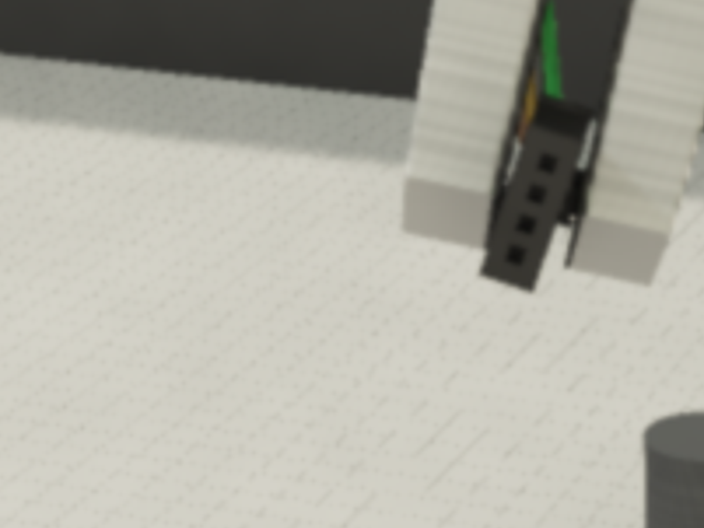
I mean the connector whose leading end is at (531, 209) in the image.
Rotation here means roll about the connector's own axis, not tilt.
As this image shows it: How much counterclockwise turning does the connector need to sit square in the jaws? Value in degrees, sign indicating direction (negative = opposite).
6
